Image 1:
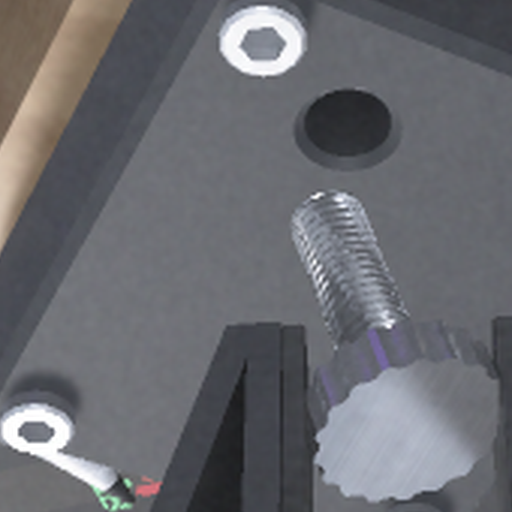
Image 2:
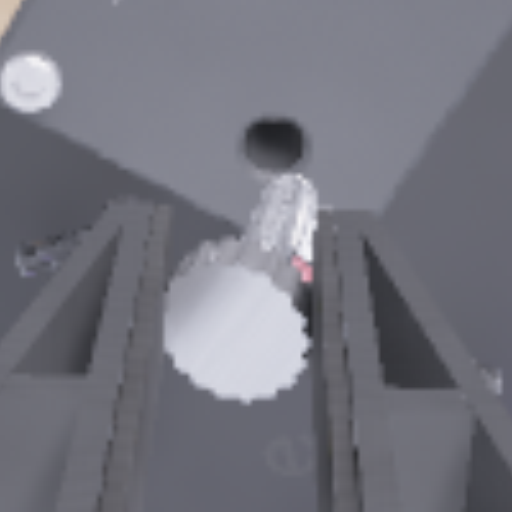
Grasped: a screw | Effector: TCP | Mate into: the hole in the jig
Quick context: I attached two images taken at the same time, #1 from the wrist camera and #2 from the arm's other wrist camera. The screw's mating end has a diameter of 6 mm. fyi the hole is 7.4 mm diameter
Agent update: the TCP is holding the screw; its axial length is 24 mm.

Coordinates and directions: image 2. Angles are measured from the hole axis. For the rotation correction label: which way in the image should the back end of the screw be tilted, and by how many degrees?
Right, 14.5°
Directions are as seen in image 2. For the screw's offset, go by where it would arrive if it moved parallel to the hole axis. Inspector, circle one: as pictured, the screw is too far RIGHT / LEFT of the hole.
Right
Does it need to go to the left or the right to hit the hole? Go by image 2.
left
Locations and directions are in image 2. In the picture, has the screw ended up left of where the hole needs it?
No
